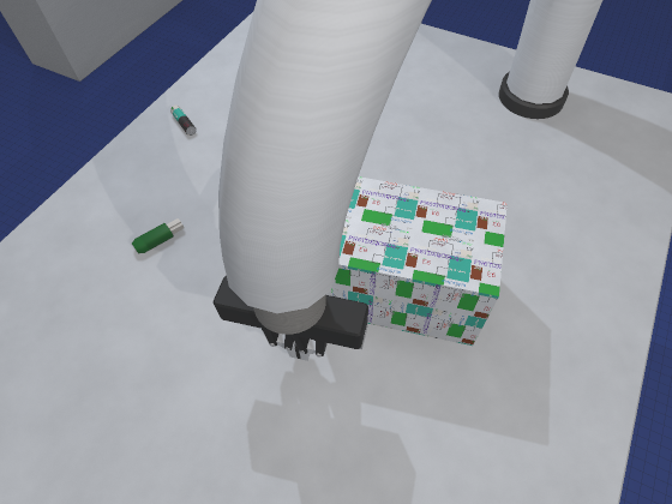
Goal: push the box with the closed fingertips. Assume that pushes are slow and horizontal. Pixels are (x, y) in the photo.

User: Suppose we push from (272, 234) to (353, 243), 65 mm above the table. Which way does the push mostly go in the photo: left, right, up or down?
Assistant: right

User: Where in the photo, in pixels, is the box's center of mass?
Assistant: (404, 260)

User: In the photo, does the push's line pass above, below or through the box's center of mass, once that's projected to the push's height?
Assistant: Through it

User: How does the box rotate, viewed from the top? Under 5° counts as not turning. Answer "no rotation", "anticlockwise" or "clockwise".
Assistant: no rotation
